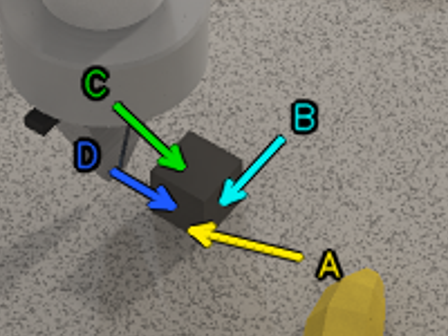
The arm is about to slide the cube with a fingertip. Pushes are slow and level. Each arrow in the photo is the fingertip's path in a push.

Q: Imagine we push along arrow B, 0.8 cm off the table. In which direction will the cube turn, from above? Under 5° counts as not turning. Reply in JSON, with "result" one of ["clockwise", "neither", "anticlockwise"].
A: {"result": "clockwise"}
